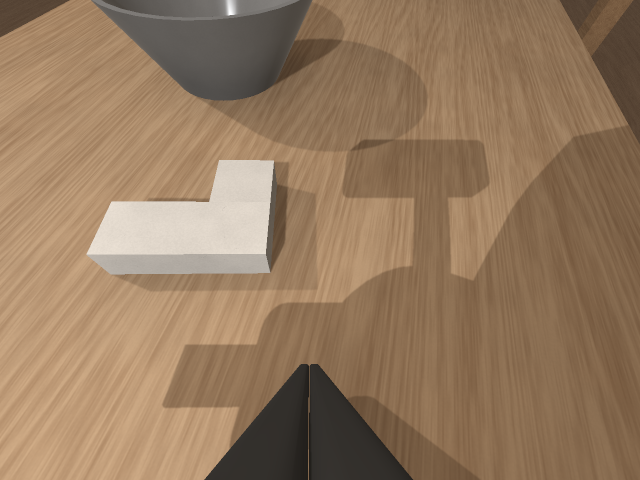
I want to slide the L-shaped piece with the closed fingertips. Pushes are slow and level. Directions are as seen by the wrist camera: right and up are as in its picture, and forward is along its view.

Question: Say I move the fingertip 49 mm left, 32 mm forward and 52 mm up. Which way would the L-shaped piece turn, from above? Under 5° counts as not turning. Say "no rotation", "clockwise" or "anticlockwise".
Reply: no rotation
